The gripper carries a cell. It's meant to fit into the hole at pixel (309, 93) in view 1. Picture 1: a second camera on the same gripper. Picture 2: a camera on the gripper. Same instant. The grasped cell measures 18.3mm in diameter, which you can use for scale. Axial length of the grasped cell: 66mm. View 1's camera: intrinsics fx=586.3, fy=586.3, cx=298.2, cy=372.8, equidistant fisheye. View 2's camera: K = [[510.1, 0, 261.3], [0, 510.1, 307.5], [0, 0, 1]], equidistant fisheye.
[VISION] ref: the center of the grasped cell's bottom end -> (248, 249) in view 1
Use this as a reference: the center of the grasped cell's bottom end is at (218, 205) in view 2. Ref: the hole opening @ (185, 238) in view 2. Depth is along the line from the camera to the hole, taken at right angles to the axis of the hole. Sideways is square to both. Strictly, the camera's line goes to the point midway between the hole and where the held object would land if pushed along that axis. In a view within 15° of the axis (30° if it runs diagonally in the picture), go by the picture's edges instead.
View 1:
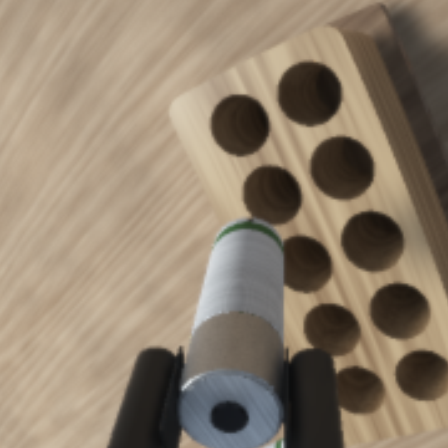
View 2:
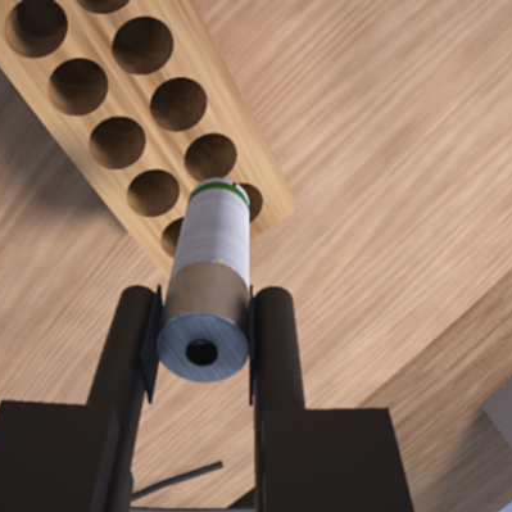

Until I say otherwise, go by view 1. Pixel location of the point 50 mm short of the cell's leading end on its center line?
(235, 362)
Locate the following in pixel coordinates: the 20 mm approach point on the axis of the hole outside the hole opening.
(288, 98)
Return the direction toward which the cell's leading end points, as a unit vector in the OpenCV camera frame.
[-0.02, -0.60, 0.80]
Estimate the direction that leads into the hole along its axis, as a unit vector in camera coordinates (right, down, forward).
[0.30, -0.50, 0.82]
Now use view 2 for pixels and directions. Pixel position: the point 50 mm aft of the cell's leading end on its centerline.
(206, 304)
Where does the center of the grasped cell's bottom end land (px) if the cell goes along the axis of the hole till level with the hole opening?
(188, 152)
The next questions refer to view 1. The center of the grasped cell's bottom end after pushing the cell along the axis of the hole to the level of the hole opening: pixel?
(296, 209)
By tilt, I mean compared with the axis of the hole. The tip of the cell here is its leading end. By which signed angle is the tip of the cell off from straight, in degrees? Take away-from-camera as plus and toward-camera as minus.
+13°
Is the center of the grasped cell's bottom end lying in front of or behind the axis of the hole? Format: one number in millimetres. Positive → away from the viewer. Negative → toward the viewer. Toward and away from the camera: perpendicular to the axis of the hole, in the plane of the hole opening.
22.4
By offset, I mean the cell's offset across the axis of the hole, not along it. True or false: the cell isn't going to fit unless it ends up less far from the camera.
True
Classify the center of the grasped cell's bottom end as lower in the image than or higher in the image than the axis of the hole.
lower
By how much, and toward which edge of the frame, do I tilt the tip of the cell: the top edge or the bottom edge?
14° toward the bottom edge
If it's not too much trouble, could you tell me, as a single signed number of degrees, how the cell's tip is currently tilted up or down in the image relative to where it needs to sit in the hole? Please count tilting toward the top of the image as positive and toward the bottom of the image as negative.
+14°
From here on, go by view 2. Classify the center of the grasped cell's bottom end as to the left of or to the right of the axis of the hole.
right
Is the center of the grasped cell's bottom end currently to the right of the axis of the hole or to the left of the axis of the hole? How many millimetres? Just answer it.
right, 15.1 mm
